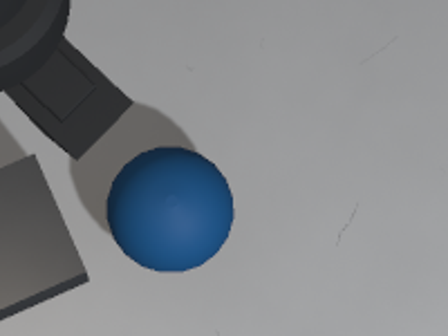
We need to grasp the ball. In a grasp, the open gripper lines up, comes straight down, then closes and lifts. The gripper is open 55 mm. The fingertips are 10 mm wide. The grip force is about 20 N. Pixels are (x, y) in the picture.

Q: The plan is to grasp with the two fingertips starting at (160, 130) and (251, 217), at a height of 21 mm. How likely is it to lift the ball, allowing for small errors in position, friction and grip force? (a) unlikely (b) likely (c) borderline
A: a
